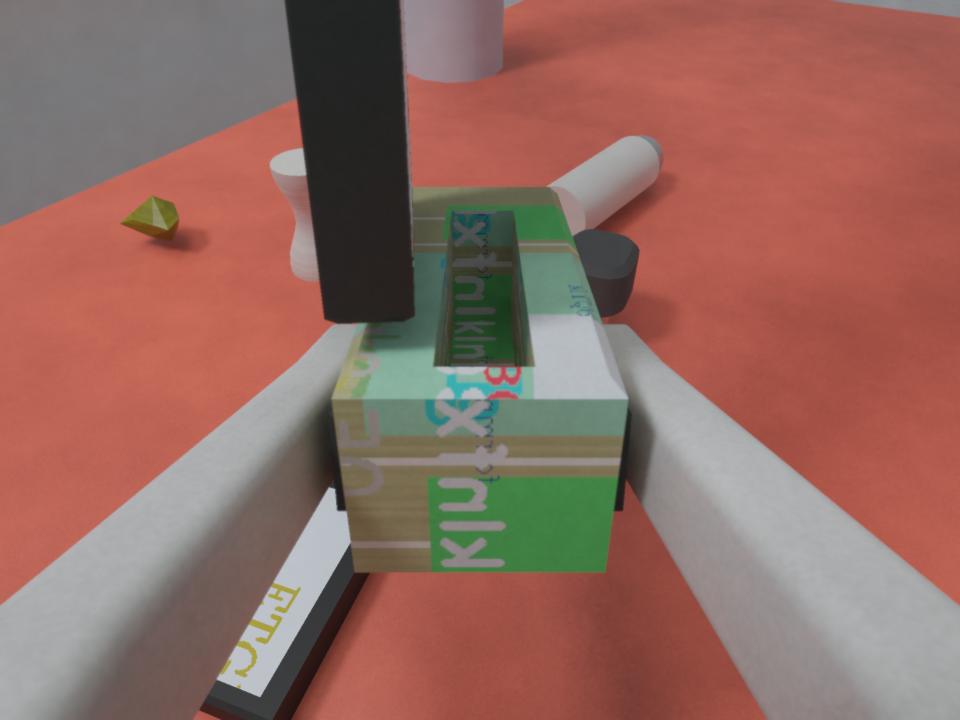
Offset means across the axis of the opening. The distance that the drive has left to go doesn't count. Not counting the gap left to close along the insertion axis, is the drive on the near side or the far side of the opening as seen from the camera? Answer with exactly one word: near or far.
far
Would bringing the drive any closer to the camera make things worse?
No
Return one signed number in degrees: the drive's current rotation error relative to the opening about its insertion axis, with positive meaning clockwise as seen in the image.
-5
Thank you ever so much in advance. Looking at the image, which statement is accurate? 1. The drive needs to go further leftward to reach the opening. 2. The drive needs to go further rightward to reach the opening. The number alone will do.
2
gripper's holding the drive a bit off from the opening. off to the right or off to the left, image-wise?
to the left
